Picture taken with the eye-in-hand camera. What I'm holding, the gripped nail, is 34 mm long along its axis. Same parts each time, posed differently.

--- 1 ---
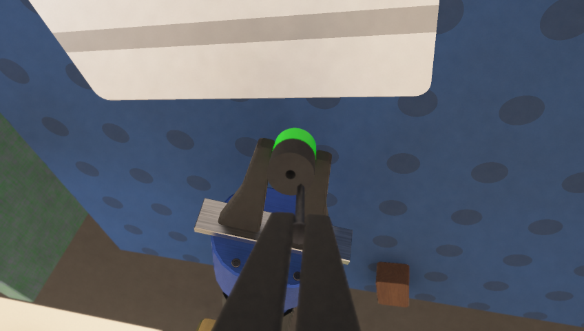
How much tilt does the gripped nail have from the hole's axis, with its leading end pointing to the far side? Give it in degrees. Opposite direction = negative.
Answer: 8

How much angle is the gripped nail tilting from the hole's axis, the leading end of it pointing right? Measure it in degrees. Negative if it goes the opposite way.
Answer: -2

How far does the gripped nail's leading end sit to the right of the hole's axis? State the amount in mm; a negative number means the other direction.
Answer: 4.0

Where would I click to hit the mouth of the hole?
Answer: (290, 174)

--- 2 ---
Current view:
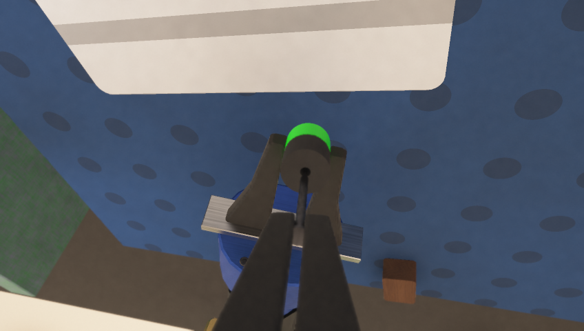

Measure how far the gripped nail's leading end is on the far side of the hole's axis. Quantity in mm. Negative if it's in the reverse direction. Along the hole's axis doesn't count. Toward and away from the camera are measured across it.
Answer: -0.3

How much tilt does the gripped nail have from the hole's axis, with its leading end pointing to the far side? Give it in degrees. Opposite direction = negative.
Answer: 0

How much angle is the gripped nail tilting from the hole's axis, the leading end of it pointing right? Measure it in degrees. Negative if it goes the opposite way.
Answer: 0

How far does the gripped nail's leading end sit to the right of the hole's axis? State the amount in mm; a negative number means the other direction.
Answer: 0.0

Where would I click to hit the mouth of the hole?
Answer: (305, 172)

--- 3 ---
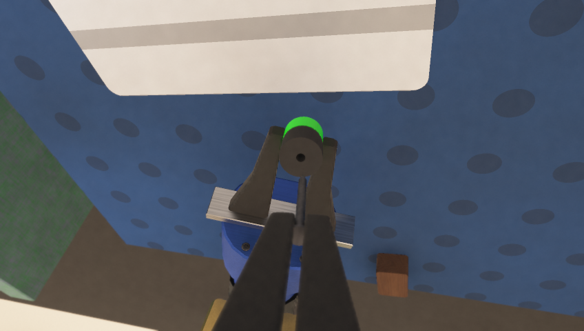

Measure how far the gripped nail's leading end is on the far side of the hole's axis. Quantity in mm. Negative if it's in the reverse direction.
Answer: -3.6

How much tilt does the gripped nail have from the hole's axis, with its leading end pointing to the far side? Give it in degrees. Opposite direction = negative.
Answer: 1

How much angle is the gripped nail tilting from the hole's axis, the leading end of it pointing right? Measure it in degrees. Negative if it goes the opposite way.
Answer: -1

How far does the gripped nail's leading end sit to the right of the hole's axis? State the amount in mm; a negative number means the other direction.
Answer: 1.6

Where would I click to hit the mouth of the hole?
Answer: (300, 157)

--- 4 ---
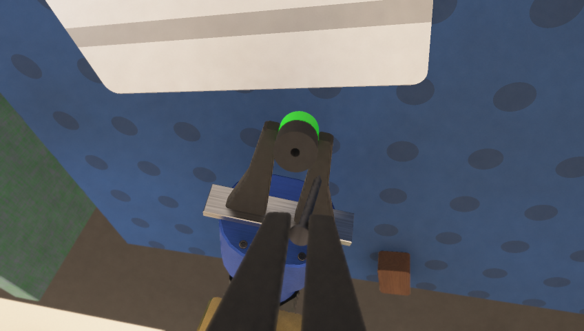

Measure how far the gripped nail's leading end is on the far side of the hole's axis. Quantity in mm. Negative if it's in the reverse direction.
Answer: -1.4

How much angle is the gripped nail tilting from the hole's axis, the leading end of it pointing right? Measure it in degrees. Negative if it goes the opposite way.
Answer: 7

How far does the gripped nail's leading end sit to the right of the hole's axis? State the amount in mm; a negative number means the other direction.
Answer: 9.3

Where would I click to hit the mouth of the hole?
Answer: (295, 152)
